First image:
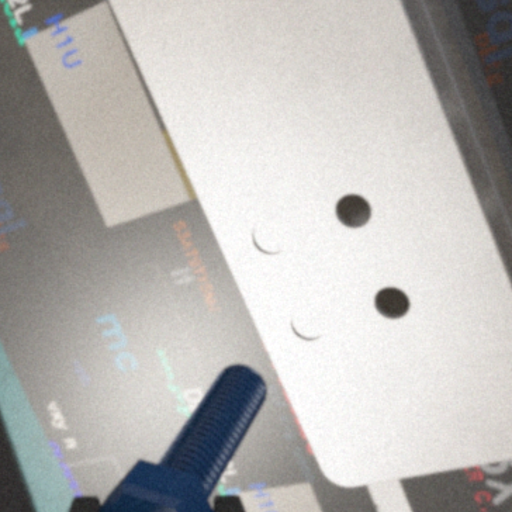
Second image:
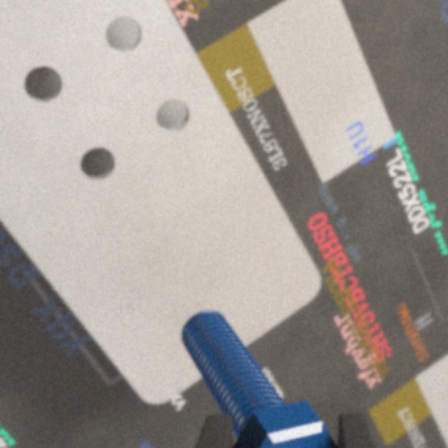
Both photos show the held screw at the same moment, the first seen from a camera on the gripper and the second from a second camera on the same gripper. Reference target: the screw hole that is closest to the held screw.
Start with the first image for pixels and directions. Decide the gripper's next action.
It's lined up and straight, so guide it straight in.
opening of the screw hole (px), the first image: (353, 211)
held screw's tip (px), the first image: (242, 386)
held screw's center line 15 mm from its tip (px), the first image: (208, 440)
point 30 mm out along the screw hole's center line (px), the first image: (321, 260)
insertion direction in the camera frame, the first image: [0.38, -0.36, 0.85]
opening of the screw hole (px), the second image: (97, 163)
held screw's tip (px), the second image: (204, 330)
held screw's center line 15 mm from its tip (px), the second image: (236, 382)
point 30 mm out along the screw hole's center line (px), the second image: (128, 211)
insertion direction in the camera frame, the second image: [-0.40, -0.35, 0.85]
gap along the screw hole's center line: 0.0805 m
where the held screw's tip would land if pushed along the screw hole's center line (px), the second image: (97, 164)
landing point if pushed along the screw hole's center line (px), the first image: (353, 211)

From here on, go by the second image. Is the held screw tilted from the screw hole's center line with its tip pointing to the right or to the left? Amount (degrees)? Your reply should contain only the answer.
0 degrees
